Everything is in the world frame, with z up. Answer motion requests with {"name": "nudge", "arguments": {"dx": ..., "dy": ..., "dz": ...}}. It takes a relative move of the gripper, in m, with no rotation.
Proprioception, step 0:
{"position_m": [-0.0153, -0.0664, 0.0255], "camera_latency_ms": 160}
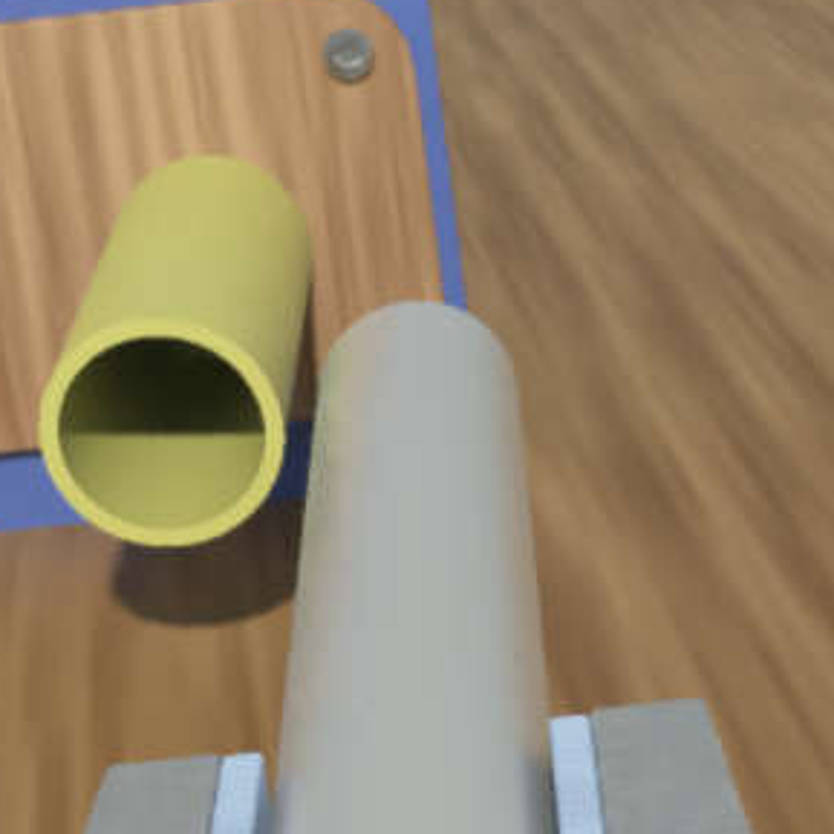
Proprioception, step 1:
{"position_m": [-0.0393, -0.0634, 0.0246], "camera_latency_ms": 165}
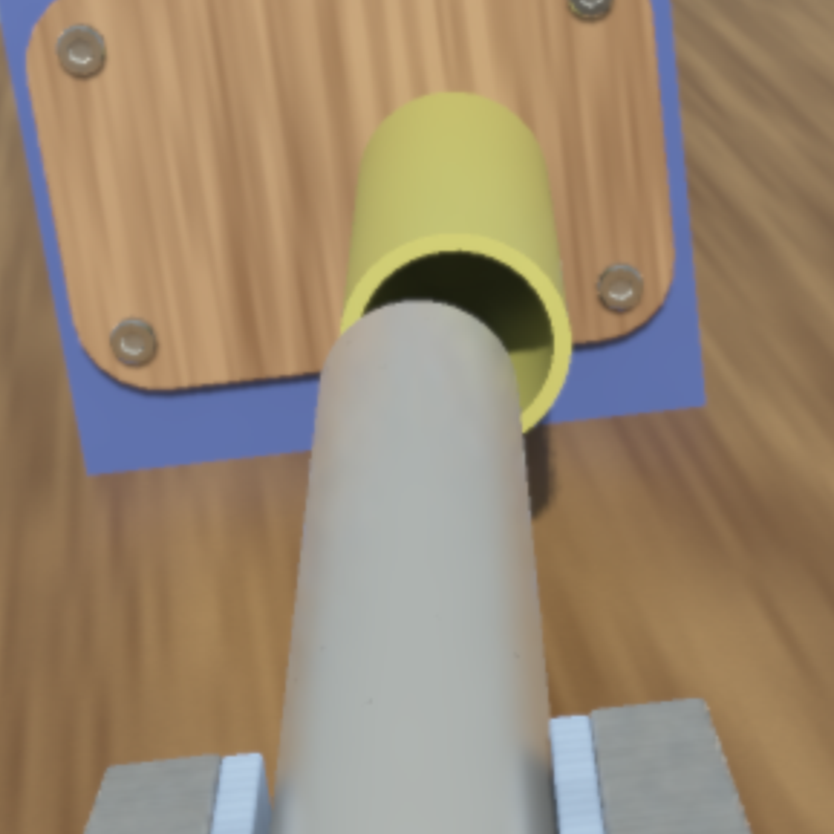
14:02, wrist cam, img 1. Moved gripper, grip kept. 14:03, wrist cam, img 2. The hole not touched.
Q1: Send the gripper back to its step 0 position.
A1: {"name": "nudge", "arguments": {"dx": 0.0240, "dy": -0.0030, "dz": 0.0009}}
